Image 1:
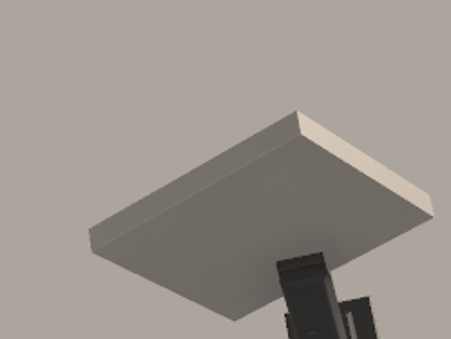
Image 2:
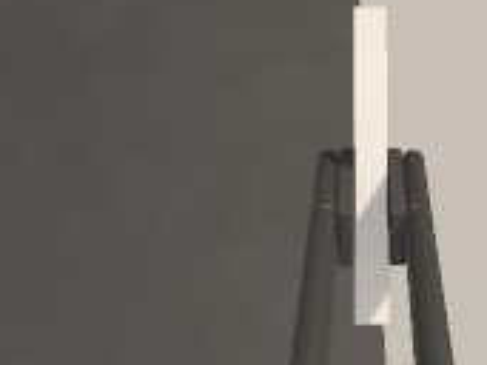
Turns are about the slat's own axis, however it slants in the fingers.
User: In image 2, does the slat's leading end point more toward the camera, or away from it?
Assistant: Away

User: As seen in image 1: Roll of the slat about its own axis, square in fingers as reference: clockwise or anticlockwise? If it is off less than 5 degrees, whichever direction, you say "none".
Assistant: none

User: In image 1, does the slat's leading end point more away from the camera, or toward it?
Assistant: Toward
